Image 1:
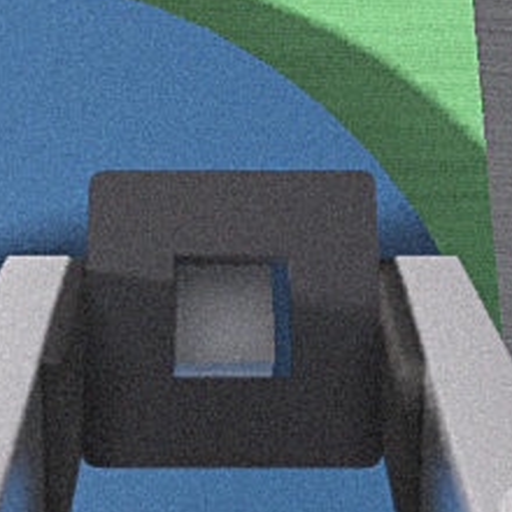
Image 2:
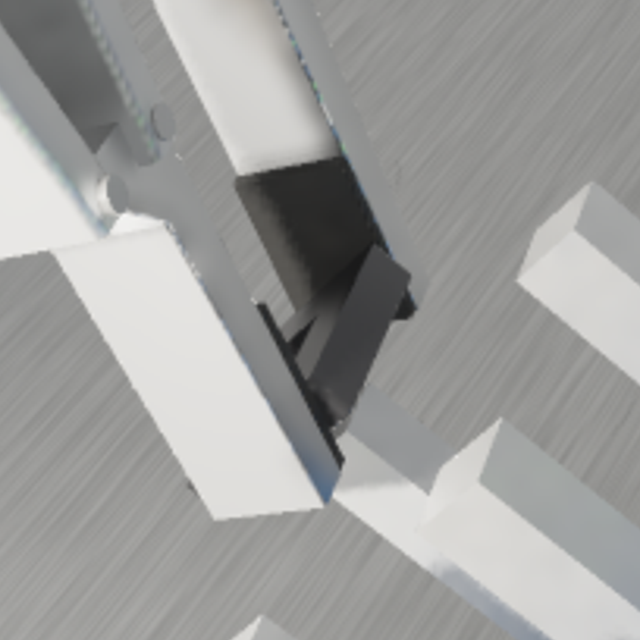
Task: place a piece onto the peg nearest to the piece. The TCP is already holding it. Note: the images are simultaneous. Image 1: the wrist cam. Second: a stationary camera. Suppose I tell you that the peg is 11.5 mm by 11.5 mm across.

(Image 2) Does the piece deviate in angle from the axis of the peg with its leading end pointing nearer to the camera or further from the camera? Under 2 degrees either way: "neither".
neither
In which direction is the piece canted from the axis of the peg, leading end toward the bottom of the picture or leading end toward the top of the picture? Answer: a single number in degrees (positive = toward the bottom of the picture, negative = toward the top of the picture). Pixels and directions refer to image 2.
0
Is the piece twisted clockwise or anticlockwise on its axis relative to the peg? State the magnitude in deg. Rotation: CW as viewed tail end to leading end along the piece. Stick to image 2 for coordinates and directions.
2 degrees clockwise
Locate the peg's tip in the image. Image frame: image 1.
(222, 312)
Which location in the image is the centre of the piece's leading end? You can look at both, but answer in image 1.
(233, 321)
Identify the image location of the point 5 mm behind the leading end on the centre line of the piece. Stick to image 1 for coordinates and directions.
(232, 317)
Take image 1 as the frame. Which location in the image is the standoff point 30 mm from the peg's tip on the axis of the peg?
(221, 273)
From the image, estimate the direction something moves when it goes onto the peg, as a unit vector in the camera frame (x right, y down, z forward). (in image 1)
[0.00, 0.30, 0.95]
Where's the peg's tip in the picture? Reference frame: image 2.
(334, 426)
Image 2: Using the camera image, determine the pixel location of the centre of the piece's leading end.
(319, 396)
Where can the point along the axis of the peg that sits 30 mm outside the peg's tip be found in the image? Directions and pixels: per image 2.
(168, 295)
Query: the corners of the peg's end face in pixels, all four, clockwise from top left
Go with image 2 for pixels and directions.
(323, 422), (369, 381), (346, 430), (300, 471)
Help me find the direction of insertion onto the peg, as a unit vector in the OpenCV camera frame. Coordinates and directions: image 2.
[0.76, 0.58, 0.28]
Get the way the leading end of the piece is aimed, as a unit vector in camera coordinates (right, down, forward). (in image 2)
[0.76, 0.57, 0.30]
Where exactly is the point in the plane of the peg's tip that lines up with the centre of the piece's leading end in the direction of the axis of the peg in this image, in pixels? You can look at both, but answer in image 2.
(343, 415)
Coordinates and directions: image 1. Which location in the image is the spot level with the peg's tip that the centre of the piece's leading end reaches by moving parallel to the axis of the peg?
(233, 326)
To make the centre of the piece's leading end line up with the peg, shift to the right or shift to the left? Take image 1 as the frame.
left
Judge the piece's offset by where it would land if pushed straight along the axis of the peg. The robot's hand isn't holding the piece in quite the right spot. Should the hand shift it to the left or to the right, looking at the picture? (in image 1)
It should shift it to the left.
